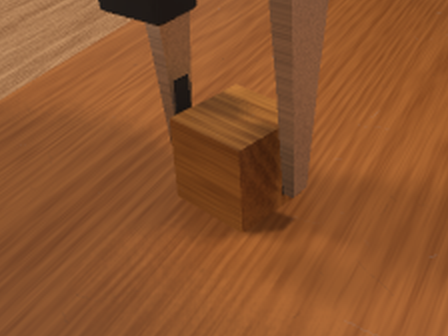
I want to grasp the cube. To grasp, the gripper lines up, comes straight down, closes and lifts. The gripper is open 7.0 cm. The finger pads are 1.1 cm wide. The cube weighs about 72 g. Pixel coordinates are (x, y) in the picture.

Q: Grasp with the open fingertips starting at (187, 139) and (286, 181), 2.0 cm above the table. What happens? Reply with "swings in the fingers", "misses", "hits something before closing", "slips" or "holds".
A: holds
